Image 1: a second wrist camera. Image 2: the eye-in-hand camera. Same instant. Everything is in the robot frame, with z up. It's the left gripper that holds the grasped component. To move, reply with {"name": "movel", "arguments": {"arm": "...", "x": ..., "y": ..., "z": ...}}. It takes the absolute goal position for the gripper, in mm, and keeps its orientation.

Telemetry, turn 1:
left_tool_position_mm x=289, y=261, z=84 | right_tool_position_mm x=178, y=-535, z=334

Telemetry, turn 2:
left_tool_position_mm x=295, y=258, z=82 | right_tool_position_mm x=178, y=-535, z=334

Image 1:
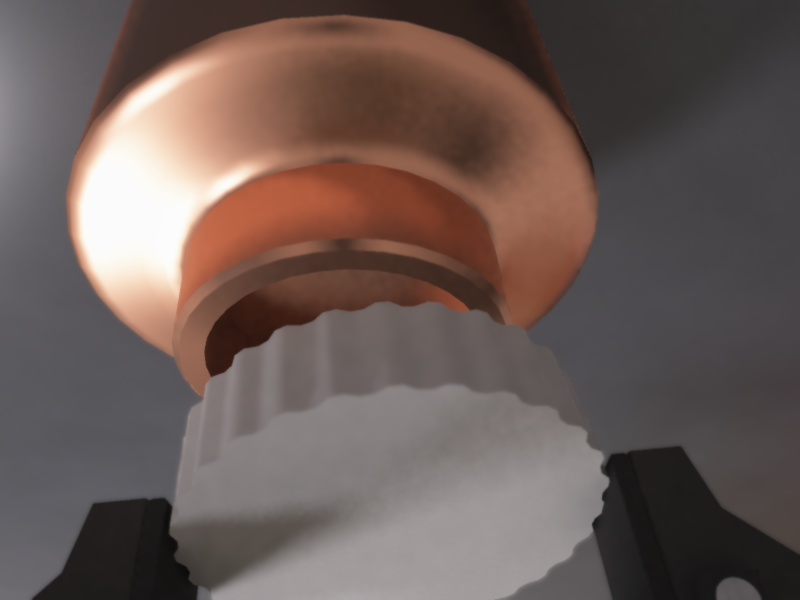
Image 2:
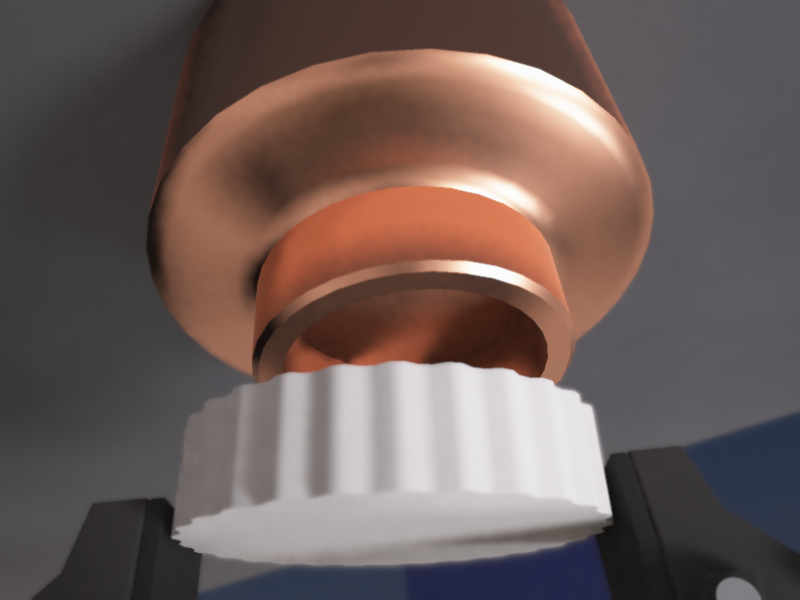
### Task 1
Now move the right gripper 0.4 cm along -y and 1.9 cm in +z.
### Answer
{"name": "movel", "arguments": {"arm": "right", "x": 178, "y": -539, "z": 353}}
